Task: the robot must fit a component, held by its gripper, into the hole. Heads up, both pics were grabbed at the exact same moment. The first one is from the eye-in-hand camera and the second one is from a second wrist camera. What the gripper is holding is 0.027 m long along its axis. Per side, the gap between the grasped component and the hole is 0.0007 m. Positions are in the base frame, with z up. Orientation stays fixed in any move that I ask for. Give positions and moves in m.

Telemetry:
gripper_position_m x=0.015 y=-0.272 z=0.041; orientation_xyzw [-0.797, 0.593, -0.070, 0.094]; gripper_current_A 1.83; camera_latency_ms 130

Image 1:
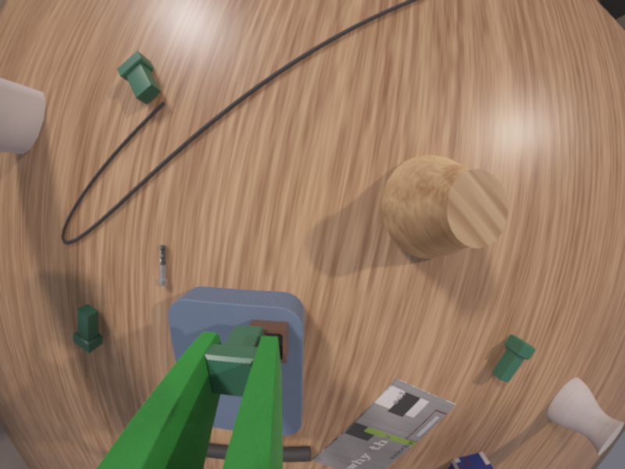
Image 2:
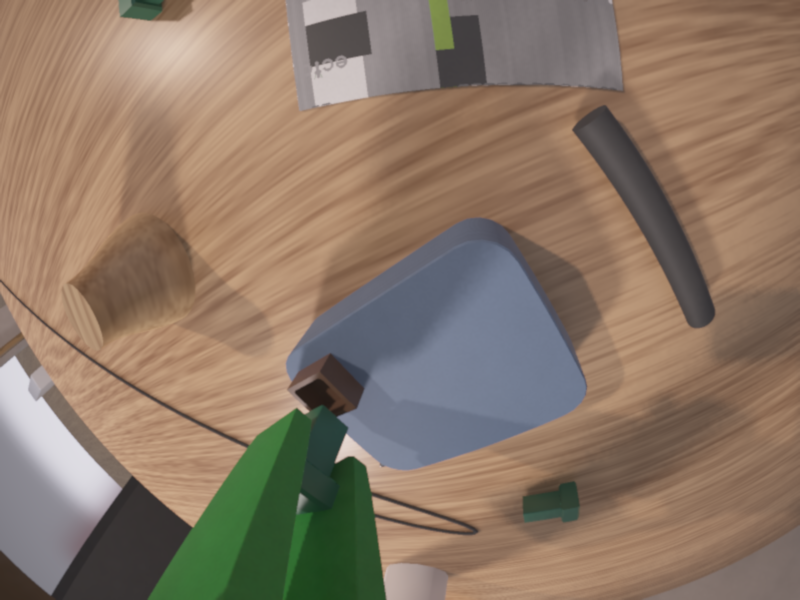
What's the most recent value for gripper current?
1.83 A

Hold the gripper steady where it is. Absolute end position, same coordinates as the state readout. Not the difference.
x=0.015 y=-0.272 z=0.041
